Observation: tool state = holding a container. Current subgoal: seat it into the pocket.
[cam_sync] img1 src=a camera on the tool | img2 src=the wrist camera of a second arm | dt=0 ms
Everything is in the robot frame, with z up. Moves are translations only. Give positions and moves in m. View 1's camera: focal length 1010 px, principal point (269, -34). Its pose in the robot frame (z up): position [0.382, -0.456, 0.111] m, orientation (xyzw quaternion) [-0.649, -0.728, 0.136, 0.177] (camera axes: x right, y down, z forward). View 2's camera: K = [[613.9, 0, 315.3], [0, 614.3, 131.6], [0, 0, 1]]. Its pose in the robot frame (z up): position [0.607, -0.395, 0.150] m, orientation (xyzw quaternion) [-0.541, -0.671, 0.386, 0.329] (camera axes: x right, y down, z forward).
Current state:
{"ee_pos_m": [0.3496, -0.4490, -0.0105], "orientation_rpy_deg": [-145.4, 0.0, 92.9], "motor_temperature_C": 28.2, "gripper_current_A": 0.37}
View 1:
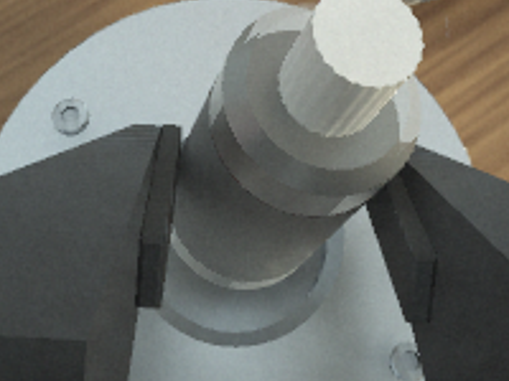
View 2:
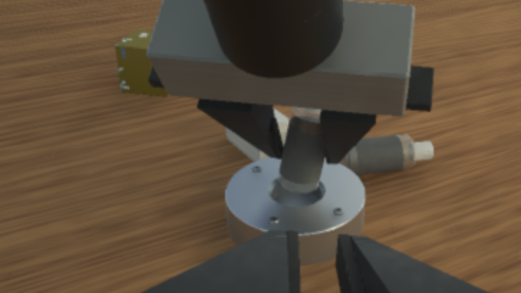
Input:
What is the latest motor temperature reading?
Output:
28.2 C

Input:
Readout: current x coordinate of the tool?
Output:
0.3496
